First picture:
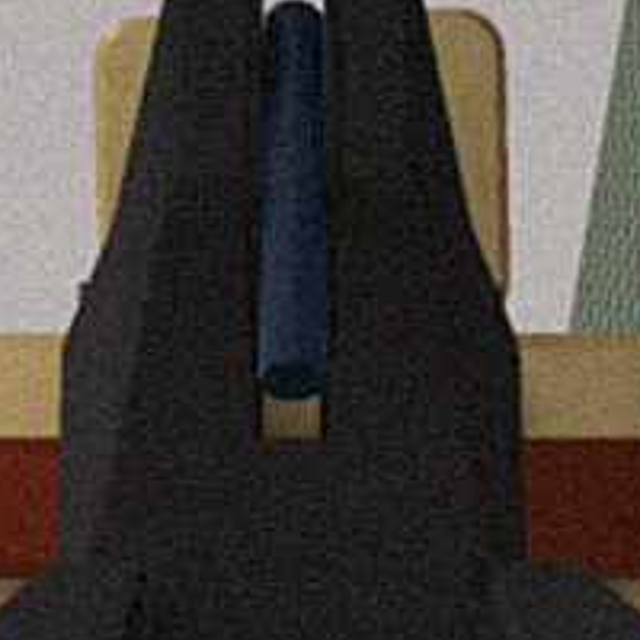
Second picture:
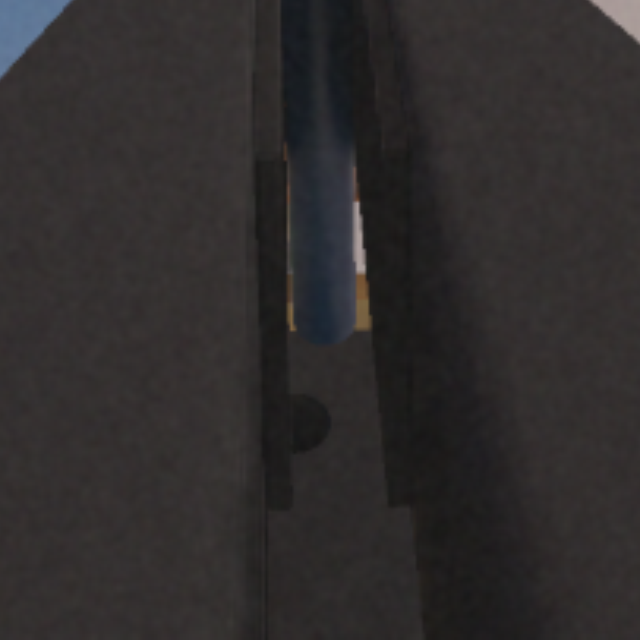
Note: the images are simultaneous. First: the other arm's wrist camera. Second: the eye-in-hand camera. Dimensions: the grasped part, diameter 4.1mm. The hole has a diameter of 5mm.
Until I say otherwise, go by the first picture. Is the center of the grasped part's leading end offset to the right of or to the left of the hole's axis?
Left

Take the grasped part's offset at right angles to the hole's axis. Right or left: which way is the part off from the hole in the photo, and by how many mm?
Left, 2 mm
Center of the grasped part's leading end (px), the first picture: (292, 381)
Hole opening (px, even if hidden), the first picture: (330, 519)
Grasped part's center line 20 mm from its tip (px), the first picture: (293, 148)
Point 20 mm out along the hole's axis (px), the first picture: (326, 261)
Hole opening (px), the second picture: (294, 422)
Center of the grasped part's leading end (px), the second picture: (324, 320)
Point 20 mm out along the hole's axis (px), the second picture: (287, 215)
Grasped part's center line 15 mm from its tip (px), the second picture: (320, 157)
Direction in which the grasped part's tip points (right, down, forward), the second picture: [0.03, 0.79, 0.61]
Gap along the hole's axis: 10 mm
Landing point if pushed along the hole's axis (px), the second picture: (326, 421)
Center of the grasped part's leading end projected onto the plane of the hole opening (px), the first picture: (293, 519)

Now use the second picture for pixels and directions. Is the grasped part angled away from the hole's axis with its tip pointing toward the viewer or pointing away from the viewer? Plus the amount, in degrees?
1° away
